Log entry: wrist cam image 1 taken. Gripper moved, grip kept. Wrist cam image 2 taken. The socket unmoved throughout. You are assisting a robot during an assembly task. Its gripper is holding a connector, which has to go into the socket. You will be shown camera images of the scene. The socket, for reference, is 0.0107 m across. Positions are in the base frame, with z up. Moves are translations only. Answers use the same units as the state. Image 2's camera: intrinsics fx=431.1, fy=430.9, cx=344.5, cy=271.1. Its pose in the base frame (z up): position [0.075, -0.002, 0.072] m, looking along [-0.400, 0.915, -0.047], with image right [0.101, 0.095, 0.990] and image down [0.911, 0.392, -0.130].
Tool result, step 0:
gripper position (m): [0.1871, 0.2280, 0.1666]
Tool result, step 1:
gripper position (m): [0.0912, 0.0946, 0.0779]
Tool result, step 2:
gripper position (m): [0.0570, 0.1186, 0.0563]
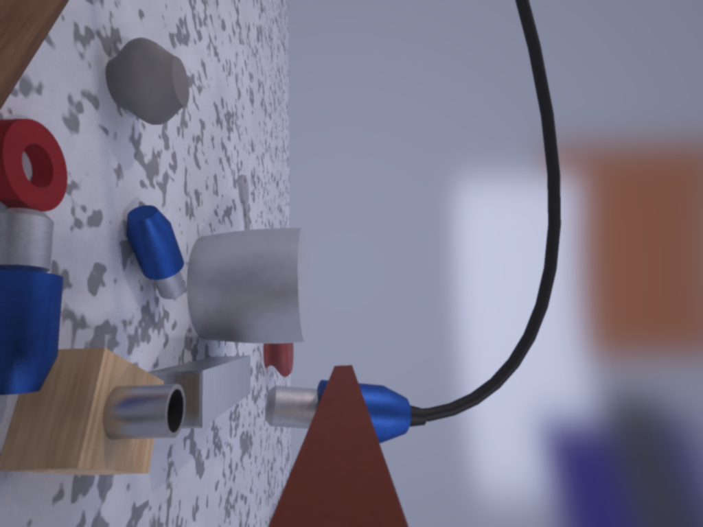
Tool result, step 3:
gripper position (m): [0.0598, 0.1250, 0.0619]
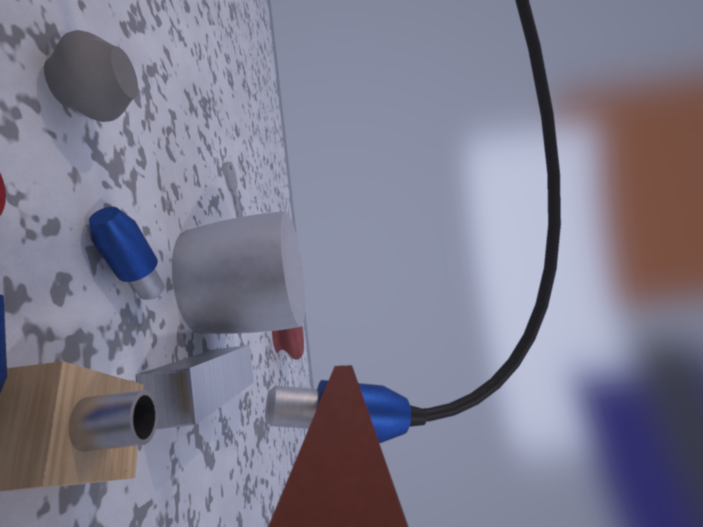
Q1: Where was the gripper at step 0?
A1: [0.1871, 0.2280, 0.1666]
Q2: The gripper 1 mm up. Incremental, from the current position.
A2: [0.0000, 0.0000, 0.0010]
